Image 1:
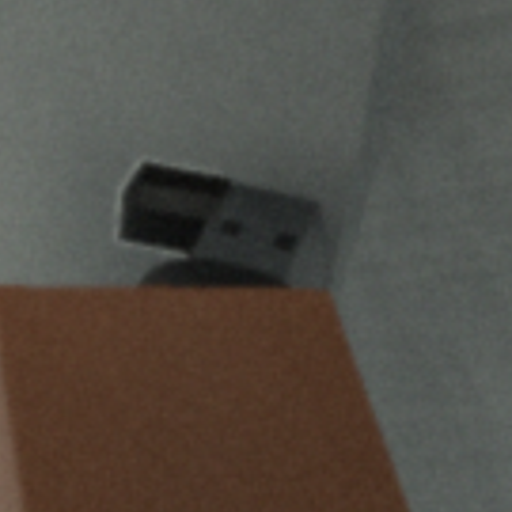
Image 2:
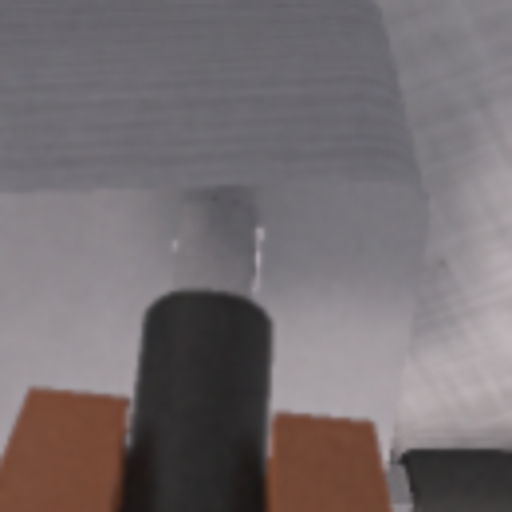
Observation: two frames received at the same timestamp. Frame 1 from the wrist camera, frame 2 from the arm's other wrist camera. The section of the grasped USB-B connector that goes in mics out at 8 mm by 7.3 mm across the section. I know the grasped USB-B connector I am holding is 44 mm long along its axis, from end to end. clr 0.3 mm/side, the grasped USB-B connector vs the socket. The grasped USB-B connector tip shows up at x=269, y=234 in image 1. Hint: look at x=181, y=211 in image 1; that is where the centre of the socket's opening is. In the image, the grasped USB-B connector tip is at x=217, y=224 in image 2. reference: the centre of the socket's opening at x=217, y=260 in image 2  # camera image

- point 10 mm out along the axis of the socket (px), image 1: x=146, y=309
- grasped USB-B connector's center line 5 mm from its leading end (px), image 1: x=251, y=274
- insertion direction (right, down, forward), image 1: [0.35, -0.72, 0.60]
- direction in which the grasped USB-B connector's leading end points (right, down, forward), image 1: [0.40, -0.61, 0.69]
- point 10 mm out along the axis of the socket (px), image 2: x=225, y=342
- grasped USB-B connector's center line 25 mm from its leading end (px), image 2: x=196, y=456
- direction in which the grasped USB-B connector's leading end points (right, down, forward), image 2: [0.08, -0.65, 0.76]
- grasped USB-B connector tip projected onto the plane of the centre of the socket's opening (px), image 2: x=217, y=218
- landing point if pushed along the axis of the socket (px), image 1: x=271, y=226

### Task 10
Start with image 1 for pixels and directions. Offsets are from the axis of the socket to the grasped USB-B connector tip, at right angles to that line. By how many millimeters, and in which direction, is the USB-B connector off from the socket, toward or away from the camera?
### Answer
1.1 mm toward the camera

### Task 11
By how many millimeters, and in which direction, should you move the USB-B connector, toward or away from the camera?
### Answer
1.1 mm away from the camera

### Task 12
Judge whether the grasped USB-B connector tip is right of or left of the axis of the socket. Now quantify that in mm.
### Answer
right, 6.1 mm

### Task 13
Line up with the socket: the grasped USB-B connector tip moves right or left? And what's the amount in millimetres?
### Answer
left, 6.1 mm

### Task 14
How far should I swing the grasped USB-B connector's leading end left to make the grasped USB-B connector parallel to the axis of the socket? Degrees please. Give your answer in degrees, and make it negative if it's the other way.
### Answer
4

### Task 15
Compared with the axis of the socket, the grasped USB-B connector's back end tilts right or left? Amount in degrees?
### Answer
left, 4°

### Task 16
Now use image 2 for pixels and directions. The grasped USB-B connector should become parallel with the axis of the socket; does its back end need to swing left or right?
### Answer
right

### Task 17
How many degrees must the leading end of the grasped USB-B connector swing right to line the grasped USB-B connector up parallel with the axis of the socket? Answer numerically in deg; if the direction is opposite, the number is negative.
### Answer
-9
